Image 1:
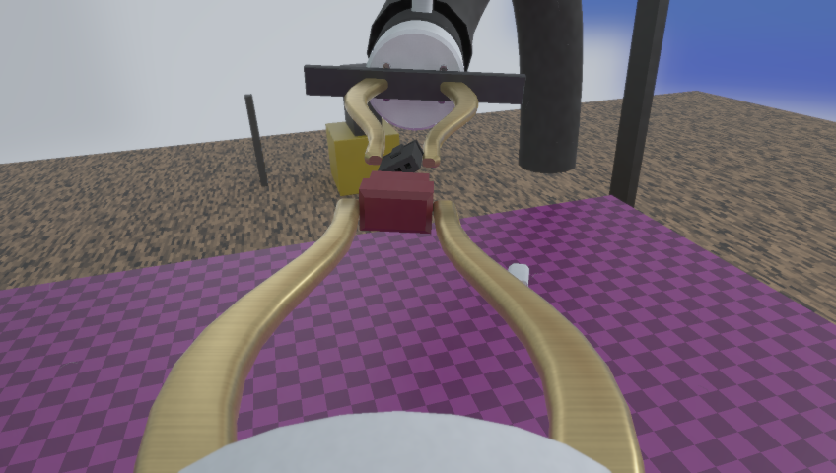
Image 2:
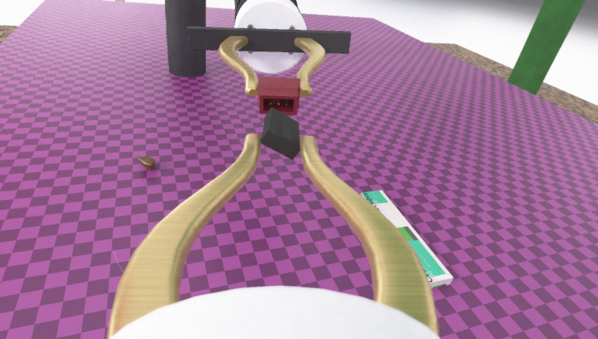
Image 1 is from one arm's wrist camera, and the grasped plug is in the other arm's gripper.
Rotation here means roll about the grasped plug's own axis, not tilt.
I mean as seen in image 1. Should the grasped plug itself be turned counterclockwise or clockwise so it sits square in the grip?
clockwise
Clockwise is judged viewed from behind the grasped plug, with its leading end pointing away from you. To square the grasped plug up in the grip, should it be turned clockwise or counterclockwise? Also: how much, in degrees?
31° counterclockwise
